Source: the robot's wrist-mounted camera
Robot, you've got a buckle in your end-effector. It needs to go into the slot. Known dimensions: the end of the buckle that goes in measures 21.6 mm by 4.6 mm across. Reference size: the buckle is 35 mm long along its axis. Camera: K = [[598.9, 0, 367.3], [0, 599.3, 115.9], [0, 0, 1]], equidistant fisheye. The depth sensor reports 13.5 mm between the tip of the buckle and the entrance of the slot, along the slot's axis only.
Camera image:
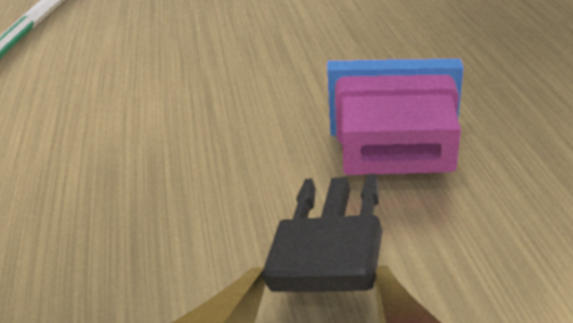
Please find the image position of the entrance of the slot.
[401, 152]

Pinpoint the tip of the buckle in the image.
[341, 182]

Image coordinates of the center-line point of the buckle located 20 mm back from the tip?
[327, 236]

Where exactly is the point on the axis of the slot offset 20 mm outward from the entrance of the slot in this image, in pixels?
[407, 200]

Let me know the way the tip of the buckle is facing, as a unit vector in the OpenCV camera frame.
[0.13, -0.56, 0.82]

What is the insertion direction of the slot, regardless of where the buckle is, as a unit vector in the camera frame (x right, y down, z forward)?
[-0.03, -0.58, 0.82]

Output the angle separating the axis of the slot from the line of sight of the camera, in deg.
39

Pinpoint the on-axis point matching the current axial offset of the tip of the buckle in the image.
[405, 183]

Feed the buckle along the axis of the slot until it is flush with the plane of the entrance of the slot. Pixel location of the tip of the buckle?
[341, 150]

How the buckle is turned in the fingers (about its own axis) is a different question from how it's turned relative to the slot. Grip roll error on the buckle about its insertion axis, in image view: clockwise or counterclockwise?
counterclockwise

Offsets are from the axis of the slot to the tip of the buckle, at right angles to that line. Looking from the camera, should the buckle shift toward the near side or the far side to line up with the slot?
Far side

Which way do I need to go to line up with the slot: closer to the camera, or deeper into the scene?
Deeper into the scene.

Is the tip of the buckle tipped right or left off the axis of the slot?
right

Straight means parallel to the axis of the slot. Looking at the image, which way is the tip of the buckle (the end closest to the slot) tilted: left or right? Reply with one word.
right

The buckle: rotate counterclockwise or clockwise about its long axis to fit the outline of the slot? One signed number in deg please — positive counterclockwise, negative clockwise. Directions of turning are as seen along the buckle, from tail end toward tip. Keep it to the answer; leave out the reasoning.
-12

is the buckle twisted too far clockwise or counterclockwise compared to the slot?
counterclockwise
